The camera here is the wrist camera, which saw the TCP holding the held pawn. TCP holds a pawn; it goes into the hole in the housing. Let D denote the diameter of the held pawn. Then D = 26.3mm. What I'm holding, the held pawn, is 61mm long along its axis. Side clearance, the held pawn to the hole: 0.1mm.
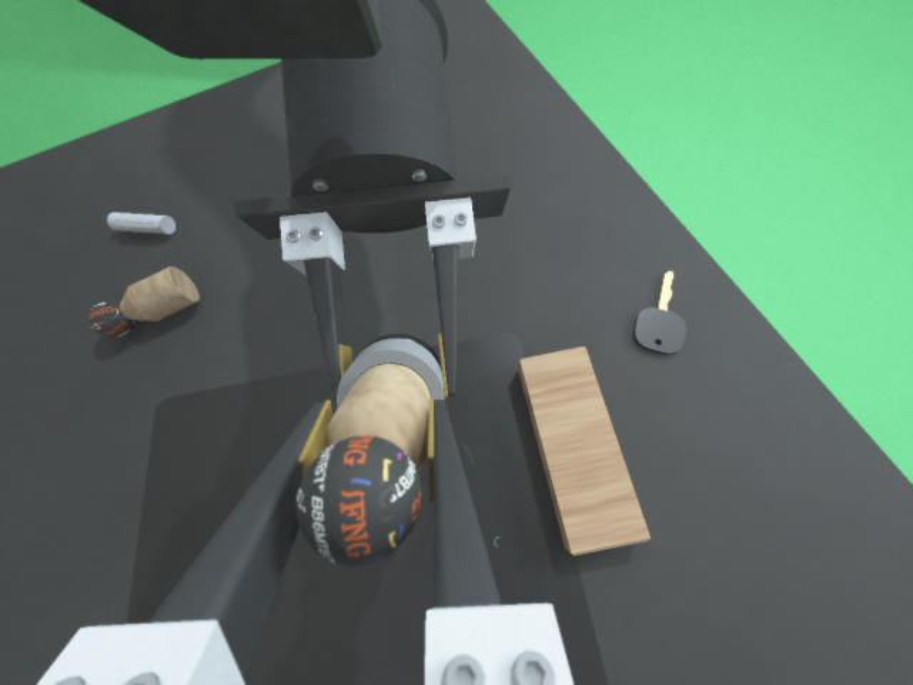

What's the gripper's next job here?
It's lined up and straight, so slide it straight in.
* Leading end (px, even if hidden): (390, 402)
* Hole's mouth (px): (390, 401)
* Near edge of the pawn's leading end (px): (402, 366)
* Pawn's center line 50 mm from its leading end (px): (360, 498)
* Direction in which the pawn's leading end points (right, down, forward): [-0.05, -0.22, 0.97]
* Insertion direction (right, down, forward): [-0.05, -0.22, 0.97]
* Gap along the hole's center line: 0.2 mm
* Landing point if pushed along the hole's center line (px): (391, 402)
